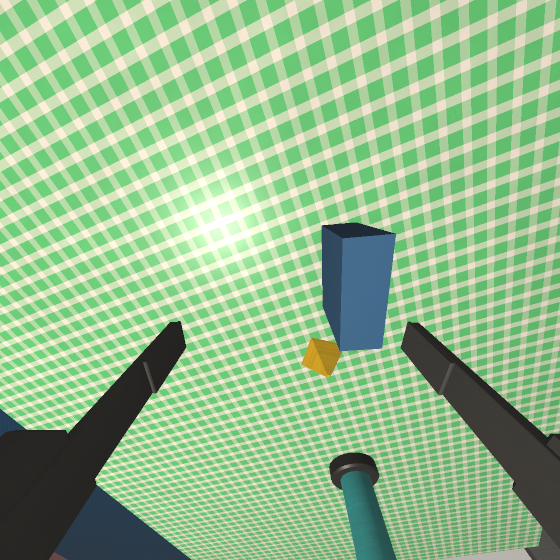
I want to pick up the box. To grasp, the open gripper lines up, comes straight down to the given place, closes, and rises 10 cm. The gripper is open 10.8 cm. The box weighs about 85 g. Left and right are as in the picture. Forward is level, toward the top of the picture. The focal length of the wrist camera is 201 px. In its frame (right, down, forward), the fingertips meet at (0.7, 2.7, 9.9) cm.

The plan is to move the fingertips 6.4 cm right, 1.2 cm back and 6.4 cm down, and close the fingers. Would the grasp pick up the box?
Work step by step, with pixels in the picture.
Open fingertips: (301, 298) and (435, 298)
Their height above the table: 8.8 cm
Way in: clear.
Between the pads: nothing. They close 0.3 cm short of it.
Answer: No.

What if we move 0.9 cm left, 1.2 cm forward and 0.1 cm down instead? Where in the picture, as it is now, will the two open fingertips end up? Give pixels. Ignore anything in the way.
(161, 312) and (388, 312)

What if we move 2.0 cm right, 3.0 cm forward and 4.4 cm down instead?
(238, 253) and (406, 252)

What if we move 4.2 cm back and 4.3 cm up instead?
(151, 500) and (444, 503)

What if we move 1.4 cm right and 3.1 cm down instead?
(228, 304) and (398, 304)

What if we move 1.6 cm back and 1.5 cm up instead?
(175, 383) and (413, 384)

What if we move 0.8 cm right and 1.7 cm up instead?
(184, 358) and (445, 359)

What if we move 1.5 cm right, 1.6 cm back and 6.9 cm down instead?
(242, 299) and (370, 299)

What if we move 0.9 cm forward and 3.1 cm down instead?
(204, 291) and (378, 291)
